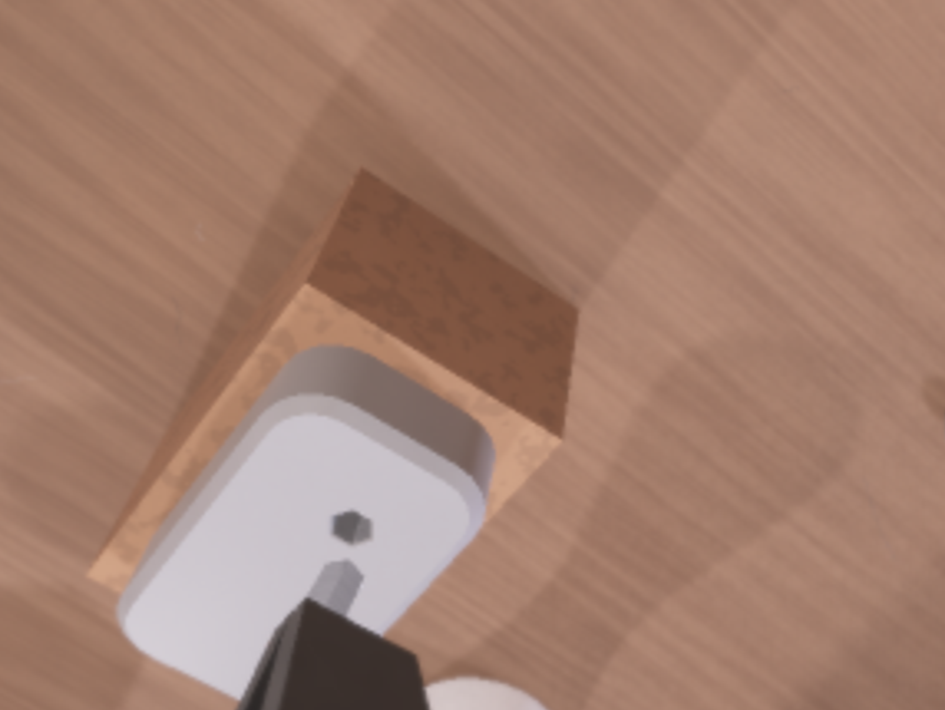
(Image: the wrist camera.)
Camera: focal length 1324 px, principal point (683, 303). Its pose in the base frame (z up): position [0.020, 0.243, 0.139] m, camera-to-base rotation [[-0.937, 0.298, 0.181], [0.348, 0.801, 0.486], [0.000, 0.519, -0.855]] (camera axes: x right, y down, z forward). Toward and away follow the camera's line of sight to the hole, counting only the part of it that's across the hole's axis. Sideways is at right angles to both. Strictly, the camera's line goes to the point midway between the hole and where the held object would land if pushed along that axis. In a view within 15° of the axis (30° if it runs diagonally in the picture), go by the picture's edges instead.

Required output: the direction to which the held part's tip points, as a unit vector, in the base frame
[0.25, 0.38, -0.89]
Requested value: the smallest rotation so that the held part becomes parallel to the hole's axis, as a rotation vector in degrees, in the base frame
[-23, 15, 0]
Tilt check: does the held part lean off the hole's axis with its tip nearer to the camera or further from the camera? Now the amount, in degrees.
27° further
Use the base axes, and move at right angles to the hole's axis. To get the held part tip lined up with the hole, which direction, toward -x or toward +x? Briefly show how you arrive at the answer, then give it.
Move to the right ≈ -0.6 mm, along [-0.76, 0.65, 0.00]
Move further from the camera ≈ 1.5 mm, along [0.65, 0.76, 0.00]
x: -0.6 × -0.76 + 1.5 × 0.65 = 1.4 mm
Answer: +x
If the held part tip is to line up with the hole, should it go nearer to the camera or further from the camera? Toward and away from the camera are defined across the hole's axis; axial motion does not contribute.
further
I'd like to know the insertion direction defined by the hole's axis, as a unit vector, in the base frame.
[0.00, 0.00, -1.00]
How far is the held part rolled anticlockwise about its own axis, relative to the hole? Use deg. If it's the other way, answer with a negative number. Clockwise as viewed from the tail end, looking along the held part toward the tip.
-16
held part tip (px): (341, 579)
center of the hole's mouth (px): (351, 528)
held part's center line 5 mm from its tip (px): (333, 595)
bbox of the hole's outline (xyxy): [331, 511, 371, 545]
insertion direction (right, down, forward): [0.00, -0.52, 0.85]
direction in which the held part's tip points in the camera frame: [-0.10, -0.08, 0.99]
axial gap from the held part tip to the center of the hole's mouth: 8.7 mm
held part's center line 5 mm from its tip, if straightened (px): (329, 618)
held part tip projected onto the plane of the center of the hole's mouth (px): (360, 519)
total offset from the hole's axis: 1.6 mm
